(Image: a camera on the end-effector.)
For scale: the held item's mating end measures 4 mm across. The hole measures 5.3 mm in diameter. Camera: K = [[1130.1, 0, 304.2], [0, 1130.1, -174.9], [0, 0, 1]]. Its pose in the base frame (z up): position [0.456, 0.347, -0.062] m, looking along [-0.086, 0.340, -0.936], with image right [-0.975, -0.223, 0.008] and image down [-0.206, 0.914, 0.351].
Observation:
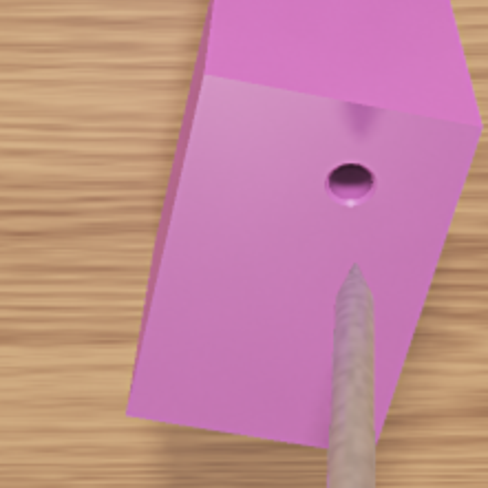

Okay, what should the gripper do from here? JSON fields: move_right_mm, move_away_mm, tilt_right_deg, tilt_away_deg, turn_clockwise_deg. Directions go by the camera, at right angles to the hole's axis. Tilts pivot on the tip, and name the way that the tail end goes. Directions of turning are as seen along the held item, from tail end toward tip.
{"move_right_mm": 0.1, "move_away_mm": -0.1, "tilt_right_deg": 3, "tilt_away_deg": 7, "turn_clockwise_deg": 0}
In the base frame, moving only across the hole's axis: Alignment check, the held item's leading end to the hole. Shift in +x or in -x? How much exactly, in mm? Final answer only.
0 mm
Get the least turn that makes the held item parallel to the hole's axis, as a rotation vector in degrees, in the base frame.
[-6, -5, 0]
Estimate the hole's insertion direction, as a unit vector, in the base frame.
[0.00, 0.00, -1.00]
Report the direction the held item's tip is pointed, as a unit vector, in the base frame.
[-0.09, 0.10, -0.99]
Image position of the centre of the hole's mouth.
(350, 184)
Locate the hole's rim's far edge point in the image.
(352, 202)
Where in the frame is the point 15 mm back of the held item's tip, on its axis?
(353, 361)
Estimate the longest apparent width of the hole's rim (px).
44
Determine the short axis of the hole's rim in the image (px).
36
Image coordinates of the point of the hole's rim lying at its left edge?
(328, 186)
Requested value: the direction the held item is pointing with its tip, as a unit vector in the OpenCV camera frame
[0.06, -0.24, 0.97]
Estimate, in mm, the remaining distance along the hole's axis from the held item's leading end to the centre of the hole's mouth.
13 mm
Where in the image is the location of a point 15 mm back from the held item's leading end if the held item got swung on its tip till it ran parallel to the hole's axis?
(363, 376)
